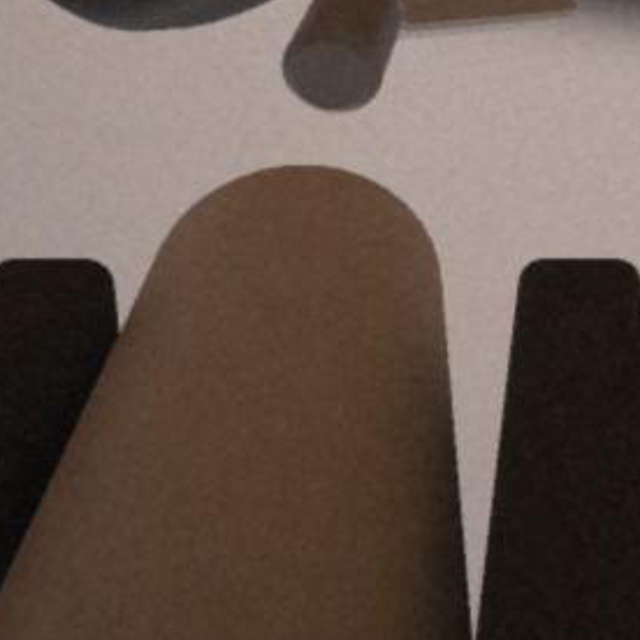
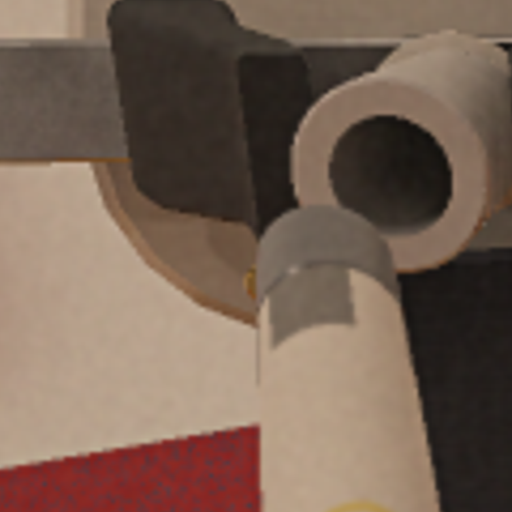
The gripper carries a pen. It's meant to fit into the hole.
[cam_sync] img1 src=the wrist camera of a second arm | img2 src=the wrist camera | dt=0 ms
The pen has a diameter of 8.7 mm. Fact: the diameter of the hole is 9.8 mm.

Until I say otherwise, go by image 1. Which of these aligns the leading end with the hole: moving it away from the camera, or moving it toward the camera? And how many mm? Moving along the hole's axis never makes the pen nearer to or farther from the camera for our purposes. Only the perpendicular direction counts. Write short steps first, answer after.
Leading end at x=329, y=76, hole at x=298, y=294
Gap along the axis ≈ 30.2 mm
Pushed straight in, it lands at x=294, y=259
Its miss has a component of 35.1 px toward the camera
Scale that way ≈ 16.76 px/mm
Offset = 35.1 / 16.76 = 2.1 mm
Final answer: 2.1 mm away
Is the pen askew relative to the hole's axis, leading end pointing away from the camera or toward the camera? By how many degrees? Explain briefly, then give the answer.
Leading end at x=329, y=76
10 mm back along its center line: x=354, y=20
If it were straight, that would be at x=336, y=41
The difference has a component of 25.2 px toward the camera
At about 10.2 px/mm, that's 25.2 / 10.2 = 2.5 mm
Its back end leans asin(2.5 / 10) = 14° that way, so its leading end points away from the camera
Final answer: 14° away
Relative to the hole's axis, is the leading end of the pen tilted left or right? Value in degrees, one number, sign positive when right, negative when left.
-7
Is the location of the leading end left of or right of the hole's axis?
Left
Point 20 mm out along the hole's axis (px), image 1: x=324, y=149
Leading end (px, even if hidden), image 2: x=325, y=262
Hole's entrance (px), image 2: x=391, y=177
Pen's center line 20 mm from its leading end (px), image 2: x=338, y=387
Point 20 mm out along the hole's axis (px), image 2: x=349, y=209
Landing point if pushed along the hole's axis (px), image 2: x=392, y=204
